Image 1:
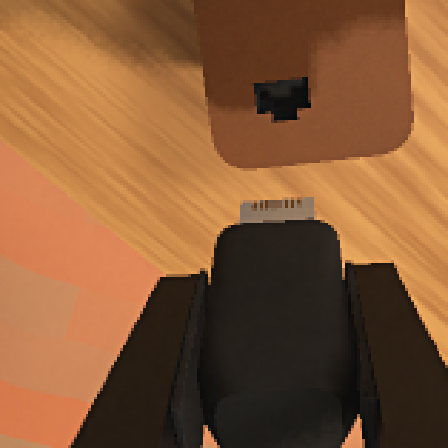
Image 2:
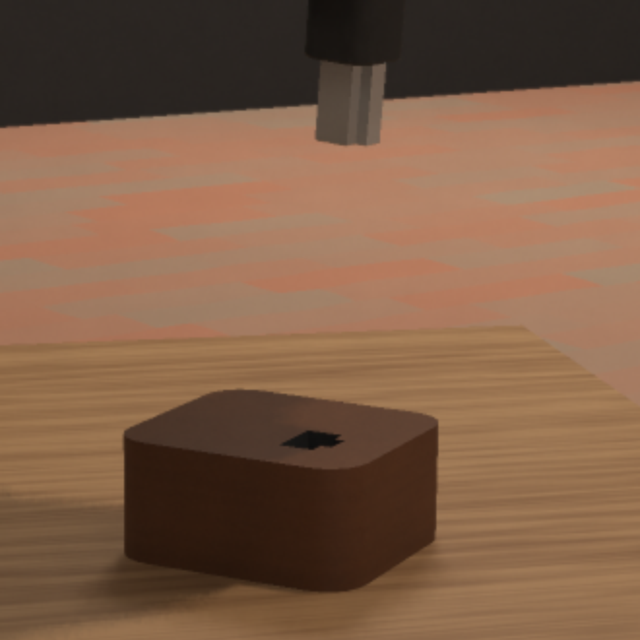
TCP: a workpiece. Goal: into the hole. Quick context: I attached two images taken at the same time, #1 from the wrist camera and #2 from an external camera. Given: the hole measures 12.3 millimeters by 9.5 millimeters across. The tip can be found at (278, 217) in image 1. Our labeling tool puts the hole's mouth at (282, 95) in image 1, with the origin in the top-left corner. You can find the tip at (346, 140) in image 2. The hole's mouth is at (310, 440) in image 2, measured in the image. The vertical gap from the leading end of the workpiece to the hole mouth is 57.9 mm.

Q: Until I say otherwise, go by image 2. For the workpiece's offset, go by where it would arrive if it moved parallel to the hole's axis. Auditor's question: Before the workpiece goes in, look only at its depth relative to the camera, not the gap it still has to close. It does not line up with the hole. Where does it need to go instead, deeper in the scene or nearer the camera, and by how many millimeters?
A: Deeper in the scene, 3 mm
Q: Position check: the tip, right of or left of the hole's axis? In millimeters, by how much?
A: right, 6 mm
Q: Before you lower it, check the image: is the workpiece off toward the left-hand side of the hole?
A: No
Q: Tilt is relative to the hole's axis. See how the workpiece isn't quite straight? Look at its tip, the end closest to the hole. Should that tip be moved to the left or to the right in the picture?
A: Right
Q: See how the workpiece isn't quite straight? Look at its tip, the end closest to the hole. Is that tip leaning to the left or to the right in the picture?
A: Left
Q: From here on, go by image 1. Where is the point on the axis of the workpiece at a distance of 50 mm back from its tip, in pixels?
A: (279, 410)
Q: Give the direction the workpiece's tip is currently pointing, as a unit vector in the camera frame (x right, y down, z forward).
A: [-0.10, -0.44, 0.89]
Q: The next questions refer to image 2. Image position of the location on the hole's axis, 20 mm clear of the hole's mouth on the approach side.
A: (311, 337)
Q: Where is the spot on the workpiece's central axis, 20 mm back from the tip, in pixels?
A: (355, 30)
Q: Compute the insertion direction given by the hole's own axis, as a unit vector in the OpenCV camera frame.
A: [-0.04, 0.96, 0.27]
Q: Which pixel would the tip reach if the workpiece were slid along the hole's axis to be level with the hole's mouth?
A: (341, 445)
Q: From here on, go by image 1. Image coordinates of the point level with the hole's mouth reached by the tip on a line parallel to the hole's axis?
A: (283, 125)
